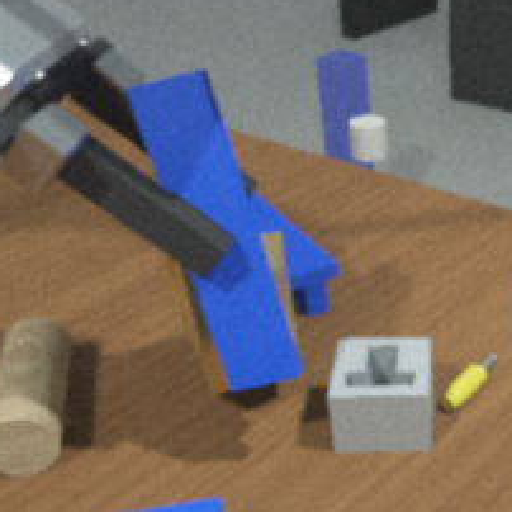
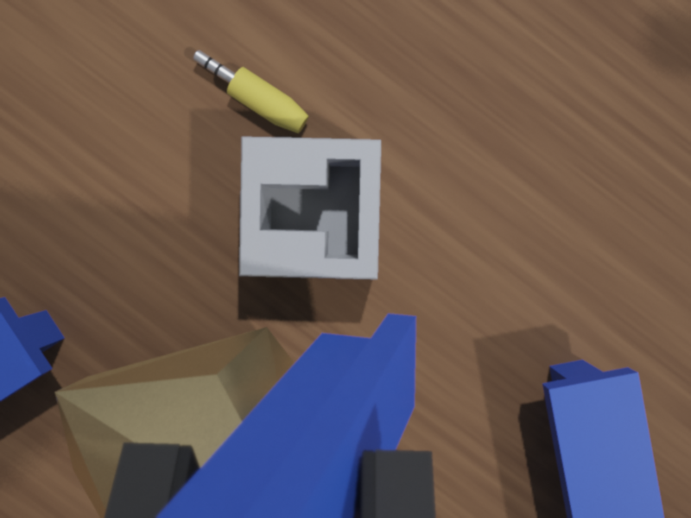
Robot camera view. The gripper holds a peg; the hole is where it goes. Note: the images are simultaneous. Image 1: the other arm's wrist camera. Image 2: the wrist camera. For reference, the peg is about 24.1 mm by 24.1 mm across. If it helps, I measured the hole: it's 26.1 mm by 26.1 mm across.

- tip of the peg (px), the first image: (273, 371)
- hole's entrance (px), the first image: (381, 365)
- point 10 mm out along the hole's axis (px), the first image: (379, 343)
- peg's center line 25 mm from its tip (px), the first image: (251, 306)
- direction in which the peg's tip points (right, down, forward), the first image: [0.23, 0.93, 0.30]
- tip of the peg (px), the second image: (367, 356)
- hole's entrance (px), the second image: (309, 208)
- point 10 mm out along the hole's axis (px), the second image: (306, 207)
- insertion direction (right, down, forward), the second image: [0.02, -0.05, 1.00]
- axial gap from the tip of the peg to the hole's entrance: 9 mm
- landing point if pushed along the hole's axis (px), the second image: (367, 349)
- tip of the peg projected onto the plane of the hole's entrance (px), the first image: (276, 392)
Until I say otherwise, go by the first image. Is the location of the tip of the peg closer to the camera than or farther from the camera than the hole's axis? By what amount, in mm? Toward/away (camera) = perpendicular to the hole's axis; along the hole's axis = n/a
9 mm closer
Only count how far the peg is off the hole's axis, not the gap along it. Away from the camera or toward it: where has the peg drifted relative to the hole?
Toward it
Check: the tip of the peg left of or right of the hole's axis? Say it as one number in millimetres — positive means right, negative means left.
-39
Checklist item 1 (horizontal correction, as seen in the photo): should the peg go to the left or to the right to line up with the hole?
Right
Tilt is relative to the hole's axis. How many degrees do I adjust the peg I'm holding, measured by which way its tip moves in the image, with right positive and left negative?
-10°
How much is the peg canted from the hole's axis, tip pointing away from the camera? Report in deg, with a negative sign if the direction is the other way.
-18
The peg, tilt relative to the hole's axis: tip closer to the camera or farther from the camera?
closer
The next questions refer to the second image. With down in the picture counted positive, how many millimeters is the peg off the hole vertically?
37 mm
